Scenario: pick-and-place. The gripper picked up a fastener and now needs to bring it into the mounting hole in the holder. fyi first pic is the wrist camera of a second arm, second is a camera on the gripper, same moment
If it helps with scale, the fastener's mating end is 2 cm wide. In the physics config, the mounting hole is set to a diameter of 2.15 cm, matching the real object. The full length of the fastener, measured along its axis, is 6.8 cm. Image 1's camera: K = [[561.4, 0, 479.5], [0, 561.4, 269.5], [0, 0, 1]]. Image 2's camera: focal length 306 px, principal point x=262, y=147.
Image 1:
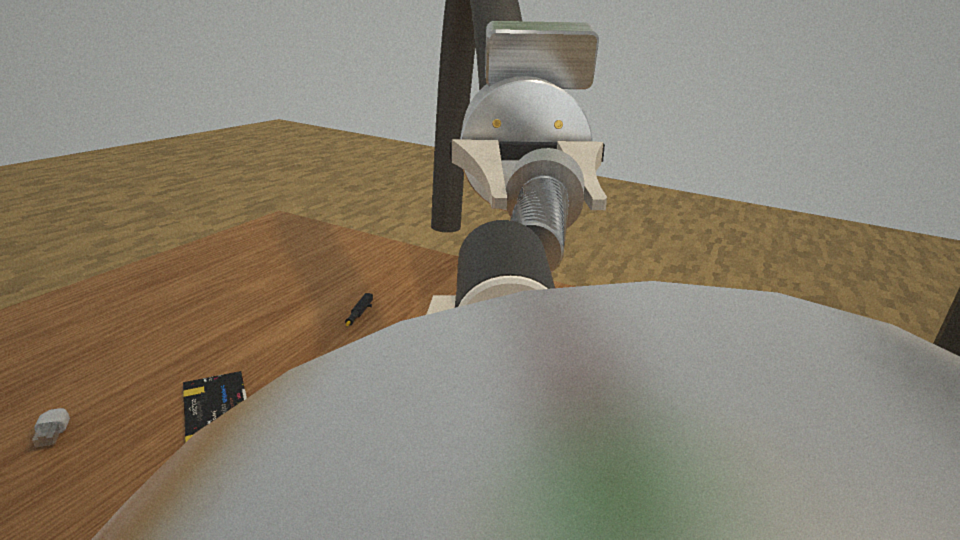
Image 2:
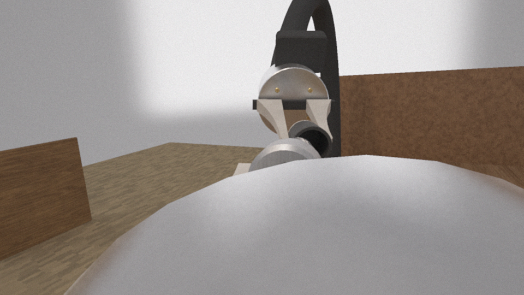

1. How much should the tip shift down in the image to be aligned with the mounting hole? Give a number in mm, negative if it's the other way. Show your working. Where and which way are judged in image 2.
Tip at x=297, y=153, mounting hole at x=312, y=146
Gap along the axis ≈ 11.1 mm
Pushed straight in, it lands at x=296, y=149
Its miss has a component of 3.0 px down in the image
Scale that way ≈ 1.54 px/mm
Offset = 3.0 / 1.54 = 1.9 mm
So: -1.9

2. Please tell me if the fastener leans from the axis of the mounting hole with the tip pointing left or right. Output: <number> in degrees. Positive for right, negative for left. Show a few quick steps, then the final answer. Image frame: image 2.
Tip at x=297, y=153
20 mm back along its center line: x=295, y=159
If it were straight, that would be at x=302, y=160
The difference has a component of 6.8 px left
At about 1.85 px/mm, that's 6.8 / 1.85 = 3.7 mm
Its back end leans asin(3.7 / 20) = 11° that way, so its tip points right
So: 11

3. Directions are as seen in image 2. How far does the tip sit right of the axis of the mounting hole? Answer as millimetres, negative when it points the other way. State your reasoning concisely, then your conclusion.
Tip at x=297, y=153, mounting hole at x=312, y=146
Gap along the axis ≈ 11.1 mm
Pushed straight in, it lands at x=296, y=149
Its miss has a component of 16.0 px left
Scale that way ≈ 1.57 px/mm
Offset = 16.0 / 1.57 = 10.2 mm
So: -10.2
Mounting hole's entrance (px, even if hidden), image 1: x=501, y=260
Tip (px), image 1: x=532, y=251
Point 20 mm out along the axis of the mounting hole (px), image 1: x=498, y=234
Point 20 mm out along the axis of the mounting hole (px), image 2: x=317, y=152
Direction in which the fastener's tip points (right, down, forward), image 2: [0.19, -0.16, 0.97]
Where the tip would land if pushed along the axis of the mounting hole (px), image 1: x=535, y=266
